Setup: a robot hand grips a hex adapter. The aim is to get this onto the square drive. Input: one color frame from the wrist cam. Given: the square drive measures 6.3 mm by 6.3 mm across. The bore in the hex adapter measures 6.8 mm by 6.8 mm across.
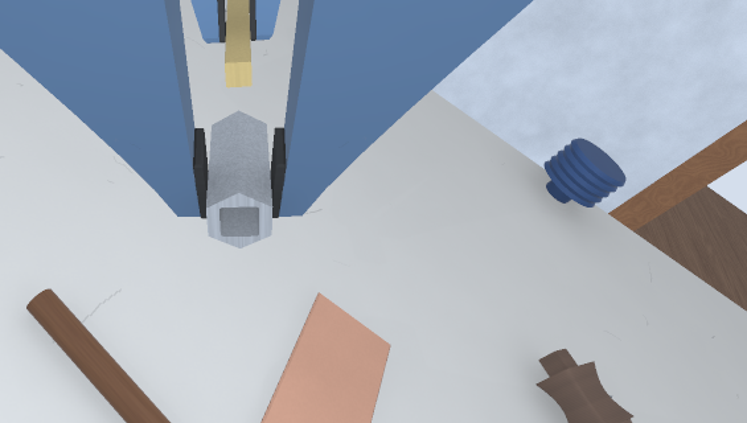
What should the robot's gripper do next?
Move the hex adapter 1.4 mm toward the viewer. Then push it straight on.
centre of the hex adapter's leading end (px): (239, 137)
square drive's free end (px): (238, 74)
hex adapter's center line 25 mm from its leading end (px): (239, 217)
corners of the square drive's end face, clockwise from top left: (224, 63), (251, 61), (252, 86), (226, 87)
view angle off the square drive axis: 27°
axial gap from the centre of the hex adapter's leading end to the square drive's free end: 24.6 mm
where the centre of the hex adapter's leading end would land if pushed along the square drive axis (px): (239, 80)
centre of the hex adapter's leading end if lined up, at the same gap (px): (238, 131)
